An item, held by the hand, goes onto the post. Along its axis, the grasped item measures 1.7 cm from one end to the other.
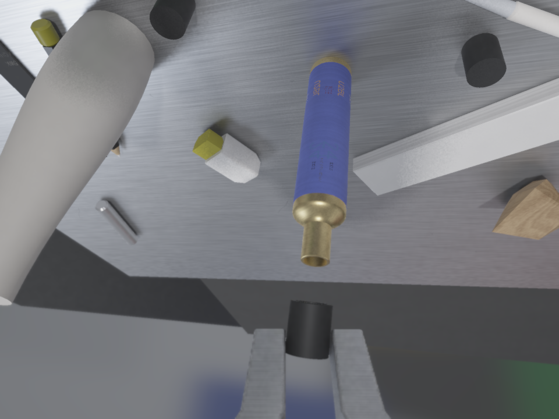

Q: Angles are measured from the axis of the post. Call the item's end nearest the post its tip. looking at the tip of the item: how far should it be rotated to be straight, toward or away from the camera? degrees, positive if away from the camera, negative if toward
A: +19°
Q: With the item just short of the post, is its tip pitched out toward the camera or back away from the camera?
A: Out toward the camera
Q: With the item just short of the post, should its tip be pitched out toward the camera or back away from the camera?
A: Back away from the camera
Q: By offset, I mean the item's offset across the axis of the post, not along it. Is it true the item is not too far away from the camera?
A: No
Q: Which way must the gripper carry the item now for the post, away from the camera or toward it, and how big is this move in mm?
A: Toward the camera, 3 mm.
